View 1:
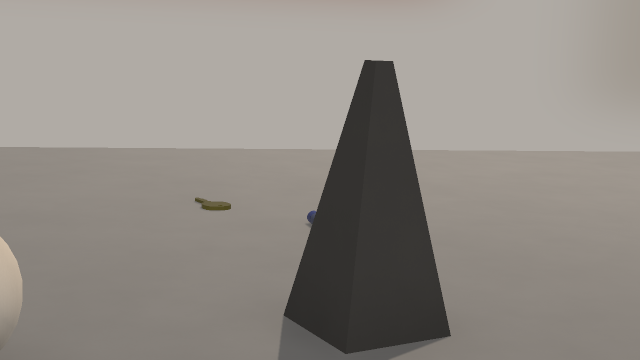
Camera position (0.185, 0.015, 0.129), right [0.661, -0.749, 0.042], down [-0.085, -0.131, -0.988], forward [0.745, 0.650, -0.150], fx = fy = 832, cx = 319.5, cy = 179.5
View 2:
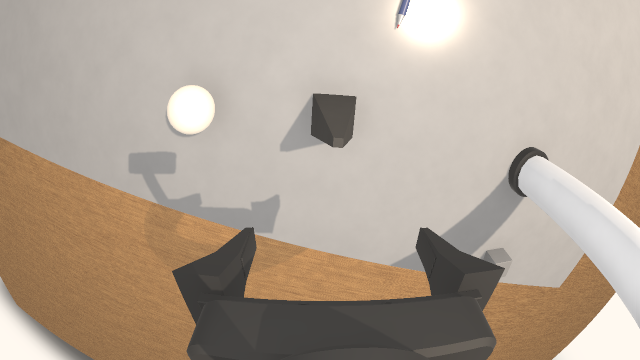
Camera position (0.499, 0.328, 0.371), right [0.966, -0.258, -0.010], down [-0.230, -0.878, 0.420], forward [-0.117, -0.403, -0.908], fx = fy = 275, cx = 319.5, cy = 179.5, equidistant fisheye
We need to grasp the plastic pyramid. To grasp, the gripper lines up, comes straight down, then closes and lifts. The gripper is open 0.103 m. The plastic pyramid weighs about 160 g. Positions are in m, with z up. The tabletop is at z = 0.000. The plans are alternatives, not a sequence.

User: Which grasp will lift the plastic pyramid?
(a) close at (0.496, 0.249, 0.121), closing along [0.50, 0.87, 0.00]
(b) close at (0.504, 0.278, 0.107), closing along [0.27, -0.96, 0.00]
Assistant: (a)

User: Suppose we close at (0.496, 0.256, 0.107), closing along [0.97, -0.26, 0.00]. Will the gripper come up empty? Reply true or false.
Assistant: false

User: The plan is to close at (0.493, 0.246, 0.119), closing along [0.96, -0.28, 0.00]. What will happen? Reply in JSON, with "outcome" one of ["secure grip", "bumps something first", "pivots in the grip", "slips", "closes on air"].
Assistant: {"outcome": "secure grip"}

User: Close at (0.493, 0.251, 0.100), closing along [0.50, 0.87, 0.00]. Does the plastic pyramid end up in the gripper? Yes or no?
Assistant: Yes

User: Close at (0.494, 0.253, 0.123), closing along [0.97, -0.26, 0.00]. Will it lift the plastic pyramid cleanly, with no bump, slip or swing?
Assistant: Yes
